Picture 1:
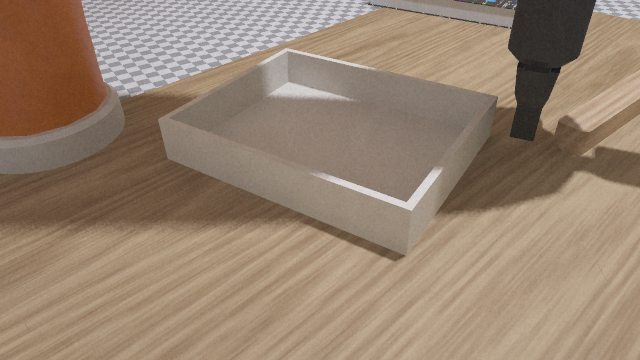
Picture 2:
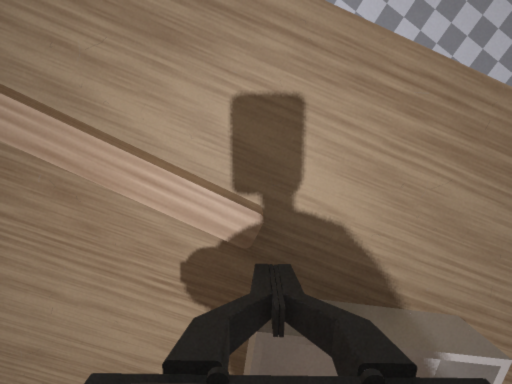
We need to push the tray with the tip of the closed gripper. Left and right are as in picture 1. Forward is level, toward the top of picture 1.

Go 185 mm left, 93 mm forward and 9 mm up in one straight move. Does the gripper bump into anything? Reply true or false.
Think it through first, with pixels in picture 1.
Path of the gripper's tip: (523, 131) to (220, 58)
Height above the table: 11 mm to 20 mm
After 12 mm, a finger hits the tray at (497, 96).
Answer: true
